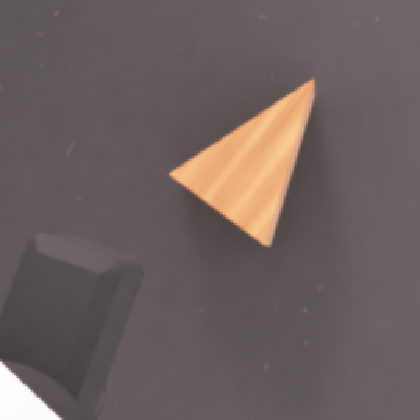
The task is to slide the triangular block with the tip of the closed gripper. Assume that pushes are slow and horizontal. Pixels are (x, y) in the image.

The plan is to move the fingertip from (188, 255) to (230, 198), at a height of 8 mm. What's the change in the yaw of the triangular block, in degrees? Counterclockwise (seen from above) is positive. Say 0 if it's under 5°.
0
